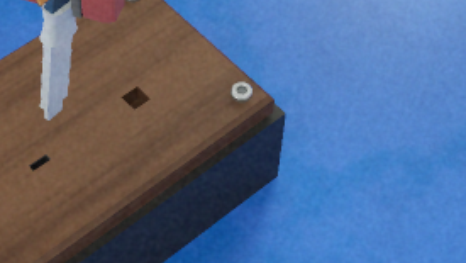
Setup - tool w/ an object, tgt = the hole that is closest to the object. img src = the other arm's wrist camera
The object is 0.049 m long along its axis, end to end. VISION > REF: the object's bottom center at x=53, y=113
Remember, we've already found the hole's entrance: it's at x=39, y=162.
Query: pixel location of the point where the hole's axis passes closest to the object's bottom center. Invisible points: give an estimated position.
x=32, y=121

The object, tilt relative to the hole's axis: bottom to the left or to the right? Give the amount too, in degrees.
Left, 7°

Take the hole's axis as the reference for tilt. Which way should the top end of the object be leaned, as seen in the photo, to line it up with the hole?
Left

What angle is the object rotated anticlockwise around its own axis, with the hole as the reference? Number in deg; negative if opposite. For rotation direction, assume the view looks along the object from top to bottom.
9

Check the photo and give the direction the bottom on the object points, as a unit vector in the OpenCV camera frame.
[-0.10, 0.60, 0.79]

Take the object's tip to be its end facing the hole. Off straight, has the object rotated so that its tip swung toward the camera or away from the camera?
Away from the camera

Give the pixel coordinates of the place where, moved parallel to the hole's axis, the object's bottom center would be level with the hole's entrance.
x=59, y=154

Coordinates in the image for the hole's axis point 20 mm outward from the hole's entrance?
x=30, y=110

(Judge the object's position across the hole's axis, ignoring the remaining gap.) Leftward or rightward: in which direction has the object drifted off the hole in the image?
Rightward

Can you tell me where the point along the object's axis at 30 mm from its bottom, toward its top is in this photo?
x=58, y=27

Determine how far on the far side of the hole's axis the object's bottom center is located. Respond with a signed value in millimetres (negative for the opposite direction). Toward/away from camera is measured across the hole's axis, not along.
1.2

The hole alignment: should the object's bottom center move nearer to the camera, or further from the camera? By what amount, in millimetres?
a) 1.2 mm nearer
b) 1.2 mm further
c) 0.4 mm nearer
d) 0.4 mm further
a
